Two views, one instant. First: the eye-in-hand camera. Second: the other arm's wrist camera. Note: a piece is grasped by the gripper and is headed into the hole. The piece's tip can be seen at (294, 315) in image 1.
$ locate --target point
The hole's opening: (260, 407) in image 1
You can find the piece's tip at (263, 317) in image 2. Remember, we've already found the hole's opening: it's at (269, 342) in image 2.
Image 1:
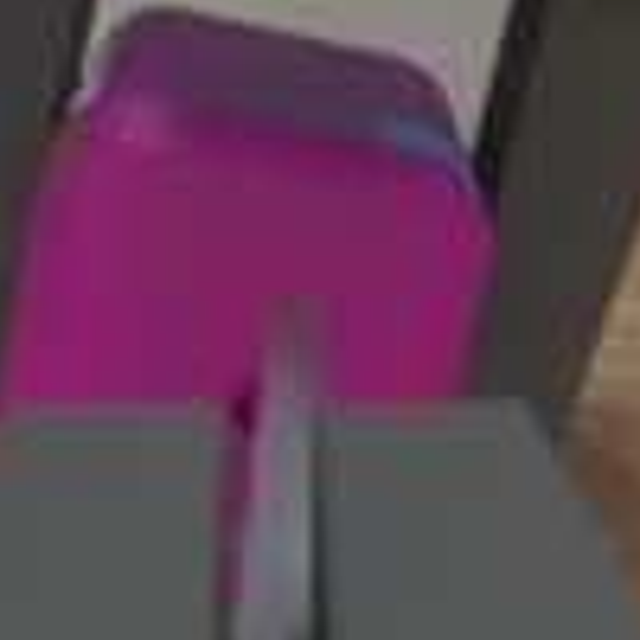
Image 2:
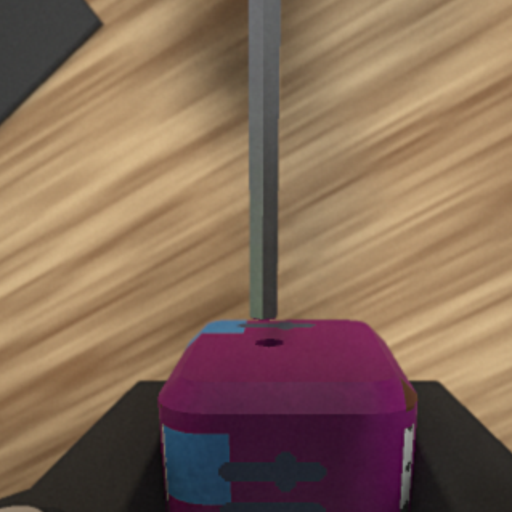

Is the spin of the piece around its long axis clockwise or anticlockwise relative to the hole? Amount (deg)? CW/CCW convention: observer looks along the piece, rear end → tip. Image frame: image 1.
Unclear from this view: probably between 26 degrees clockwise and 2 degrees anticlockwise. A closer look or another angle would help.
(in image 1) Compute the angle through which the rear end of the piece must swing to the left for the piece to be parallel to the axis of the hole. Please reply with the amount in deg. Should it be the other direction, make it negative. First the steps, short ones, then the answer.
Tip at (294, 315)
30 mm back along its center line: (283, 509)
If it were straight, that would be at (293, 527)
The difference has a component of 10.3 px to the left
At about 25.41 px/mm, that's 10.3 / 25.41 = 0.4 mm
Its rear end leans asin(0.4 / 30) = 1° that way, so its tip points to the right
Final answer: -1
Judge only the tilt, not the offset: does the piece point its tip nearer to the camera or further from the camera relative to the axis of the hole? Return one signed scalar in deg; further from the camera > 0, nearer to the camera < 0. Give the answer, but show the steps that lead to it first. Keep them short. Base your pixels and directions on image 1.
Tip at (294, 315)
30 mm back along its center line: (283, 509)
If it were straight, that would be at (293, 527)
The difference has a component of 17.4 px nearer to the camera
At about 23.81 px/mm, that's 17.4 / 23.81 = 0.7 mm
Its rear end leans asin(0.7 / 30) = 1° that way, so its tip points further from the camera
Final answer: 1
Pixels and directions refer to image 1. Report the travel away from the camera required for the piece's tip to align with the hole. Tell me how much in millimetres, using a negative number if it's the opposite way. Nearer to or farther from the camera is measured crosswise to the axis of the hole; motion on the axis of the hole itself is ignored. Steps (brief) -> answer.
Image 1: tip at (294, 315), hole at (260, 407)
Image 2: tip at (263, 317), hole at (269, 342)
Let g be the gap along the axis, d the offset away from image 1's camera, and s the offset to the right in image 1
s ≈ 1.7 mm
In image 1 it looks -4.9 mm out along the axis: 0.32 g + 0.95 d - 0.02 s = -4.9
In image 2 it looks 2.5 mm out along the axis: 0.96 g + 0.27 d - 0.05 s = 2.5
Solving: g = 4.6 mm, d = -6.7 mm
Final answer: 6.7
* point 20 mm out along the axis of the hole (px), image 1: (253, 545)
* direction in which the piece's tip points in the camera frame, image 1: [0.05, -0.24, 0.97]
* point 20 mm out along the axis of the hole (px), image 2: (267, 156)
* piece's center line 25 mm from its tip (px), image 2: (264, 35)
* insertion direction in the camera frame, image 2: [0.01, 0.96, 0.28]
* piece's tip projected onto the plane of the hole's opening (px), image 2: (264, 361)
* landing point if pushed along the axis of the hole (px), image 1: (294, 291)
